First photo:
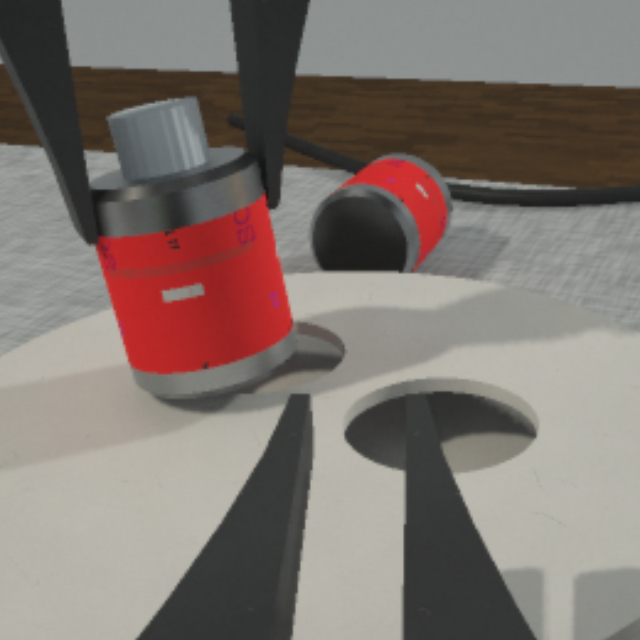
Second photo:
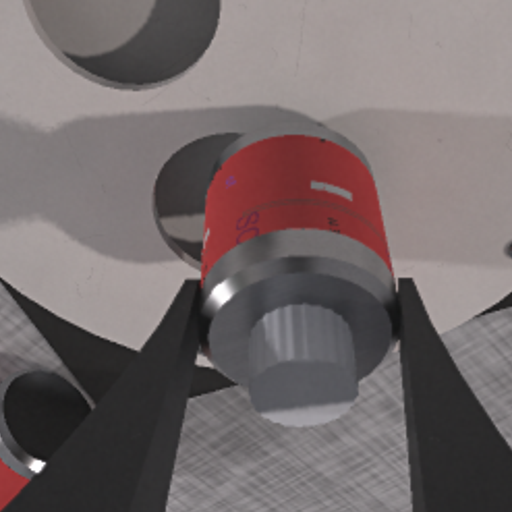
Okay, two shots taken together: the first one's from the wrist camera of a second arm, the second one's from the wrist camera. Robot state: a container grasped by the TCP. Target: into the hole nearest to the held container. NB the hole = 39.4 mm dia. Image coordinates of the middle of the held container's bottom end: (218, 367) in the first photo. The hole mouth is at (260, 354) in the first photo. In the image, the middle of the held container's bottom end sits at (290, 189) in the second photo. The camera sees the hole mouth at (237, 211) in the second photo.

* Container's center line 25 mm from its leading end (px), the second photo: (295, 265)
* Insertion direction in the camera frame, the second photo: [0.06, -0.58, 0.81]
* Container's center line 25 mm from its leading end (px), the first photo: (190, 259)

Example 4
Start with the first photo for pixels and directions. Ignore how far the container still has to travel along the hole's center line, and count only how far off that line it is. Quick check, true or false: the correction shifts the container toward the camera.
False

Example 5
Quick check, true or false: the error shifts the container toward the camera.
True
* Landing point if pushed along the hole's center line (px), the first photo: (219, 379)
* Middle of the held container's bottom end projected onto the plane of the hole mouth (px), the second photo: (291, 182)

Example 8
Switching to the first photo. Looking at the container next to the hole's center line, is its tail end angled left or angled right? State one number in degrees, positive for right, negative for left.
-7

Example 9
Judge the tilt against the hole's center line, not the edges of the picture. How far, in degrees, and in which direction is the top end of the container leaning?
7° to the left
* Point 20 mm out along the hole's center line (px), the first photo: (252, 273)

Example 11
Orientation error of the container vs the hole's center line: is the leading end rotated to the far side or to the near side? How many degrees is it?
Near side, 6°

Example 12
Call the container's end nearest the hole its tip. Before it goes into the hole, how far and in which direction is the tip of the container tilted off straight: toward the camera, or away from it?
6° toward the camera

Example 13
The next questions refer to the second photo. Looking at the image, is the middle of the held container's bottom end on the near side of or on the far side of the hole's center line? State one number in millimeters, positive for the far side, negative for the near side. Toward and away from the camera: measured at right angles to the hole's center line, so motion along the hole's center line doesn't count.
-9.9

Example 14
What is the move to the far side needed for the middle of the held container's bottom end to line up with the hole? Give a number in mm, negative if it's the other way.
9.9
